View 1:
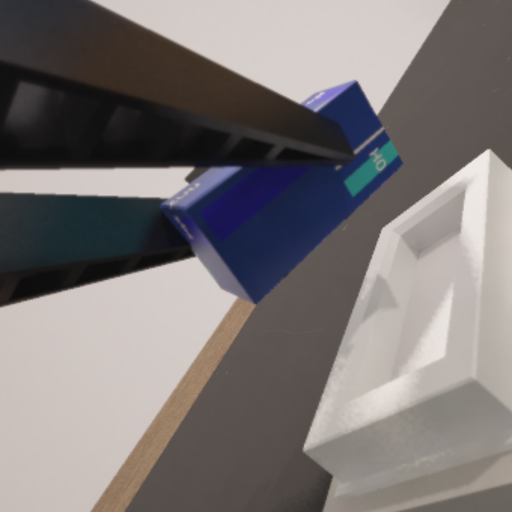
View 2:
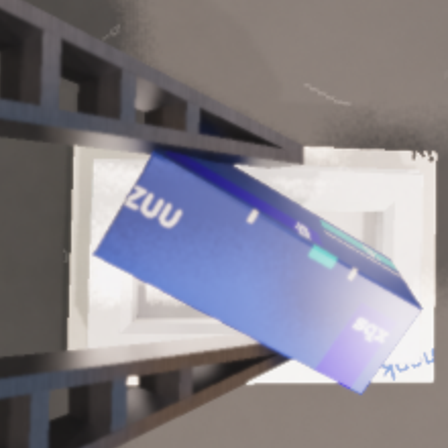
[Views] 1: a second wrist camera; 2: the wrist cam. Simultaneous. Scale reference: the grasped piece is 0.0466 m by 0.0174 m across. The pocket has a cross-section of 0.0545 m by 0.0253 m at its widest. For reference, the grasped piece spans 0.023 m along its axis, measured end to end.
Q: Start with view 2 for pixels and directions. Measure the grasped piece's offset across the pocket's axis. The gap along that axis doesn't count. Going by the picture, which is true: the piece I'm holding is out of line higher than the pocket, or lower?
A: higher
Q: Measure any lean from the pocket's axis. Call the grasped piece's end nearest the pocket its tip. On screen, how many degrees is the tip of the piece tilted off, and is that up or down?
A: 18.9°, up
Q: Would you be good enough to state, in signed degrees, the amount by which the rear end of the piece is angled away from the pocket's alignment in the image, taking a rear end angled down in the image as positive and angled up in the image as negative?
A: +18.9°
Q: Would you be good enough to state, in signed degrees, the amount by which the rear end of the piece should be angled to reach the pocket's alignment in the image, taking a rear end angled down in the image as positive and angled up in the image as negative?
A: -18.9°
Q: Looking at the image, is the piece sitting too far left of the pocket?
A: Yes
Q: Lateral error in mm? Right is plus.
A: -1 mm
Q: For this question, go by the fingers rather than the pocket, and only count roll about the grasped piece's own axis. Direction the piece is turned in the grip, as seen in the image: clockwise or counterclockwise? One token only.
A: clockwise
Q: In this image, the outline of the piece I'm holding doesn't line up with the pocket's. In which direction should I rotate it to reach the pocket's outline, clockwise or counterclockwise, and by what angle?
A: Counterclockwise, 29.7°.
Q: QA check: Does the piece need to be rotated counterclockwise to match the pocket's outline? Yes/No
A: Yes
